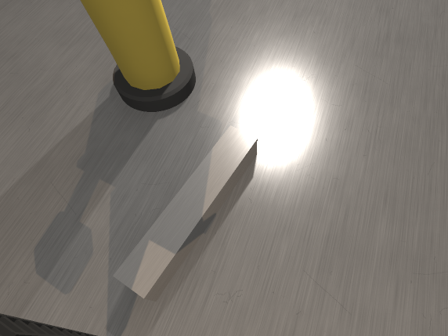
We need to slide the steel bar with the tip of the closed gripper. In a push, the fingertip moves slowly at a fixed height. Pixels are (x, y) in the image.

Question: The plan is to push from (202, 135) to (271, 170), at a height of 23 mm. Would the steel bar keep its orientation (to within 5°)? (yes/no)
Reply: no

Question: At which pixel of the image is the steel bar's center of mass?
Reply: (196, 205)

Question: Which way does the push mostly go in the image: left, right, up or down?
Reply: right
